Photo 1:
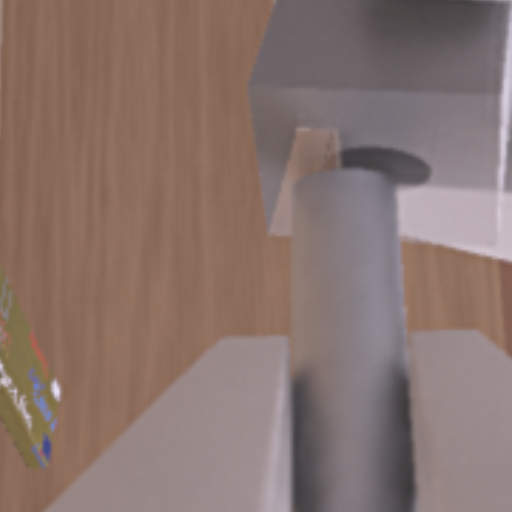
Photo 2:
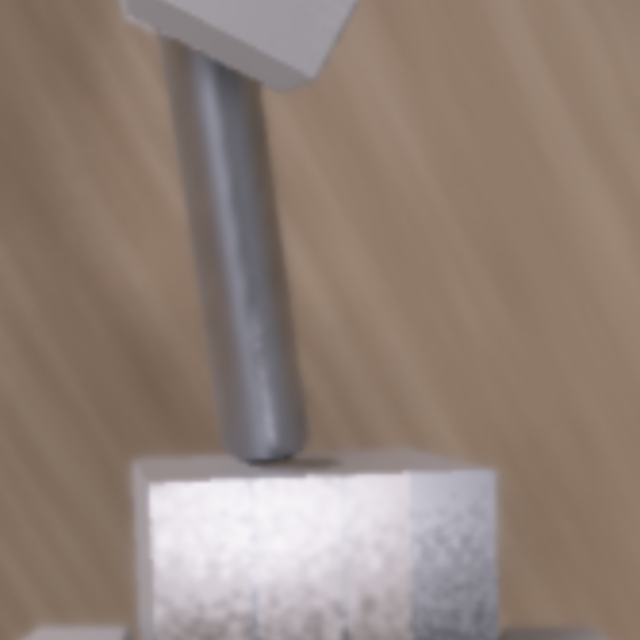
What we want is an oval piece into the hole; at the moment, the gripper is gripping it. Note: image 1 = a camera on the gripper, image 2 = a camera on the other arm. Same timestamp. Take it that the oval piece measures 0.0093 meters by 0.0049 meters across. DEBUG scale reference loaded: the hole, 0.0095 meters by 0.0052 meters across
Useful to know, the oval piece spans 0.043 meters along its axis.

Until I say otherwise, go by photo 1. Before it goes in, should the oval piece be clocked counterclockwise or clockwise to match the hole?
counterclockwise
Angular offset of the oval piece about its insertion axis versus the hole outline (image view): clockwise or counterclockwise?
clockwise
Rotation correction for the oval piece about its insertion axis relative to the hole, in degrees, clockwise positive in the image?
-3
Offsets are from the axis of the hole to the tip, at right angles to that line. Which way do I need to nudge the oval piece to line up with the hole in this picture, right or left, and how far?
Right, 2.6 mm
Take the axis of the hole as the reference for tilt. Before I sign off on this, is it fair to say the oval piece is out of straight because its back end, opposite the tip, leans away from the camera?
Yes
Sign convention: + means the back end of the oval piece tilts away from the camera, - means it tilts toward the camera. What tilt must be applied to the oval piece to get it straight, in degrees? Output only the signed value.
-6
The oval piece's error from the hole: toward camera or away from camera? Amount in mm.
Away from camera, 1.8 mm.
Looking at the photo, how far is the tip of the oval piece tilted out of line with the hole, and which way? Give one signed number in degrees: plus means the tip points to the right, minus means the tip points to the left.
-11°
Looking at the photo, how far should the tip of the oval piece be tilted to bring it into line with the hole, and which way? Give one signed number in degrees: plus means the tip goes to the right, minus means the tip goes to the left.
11°
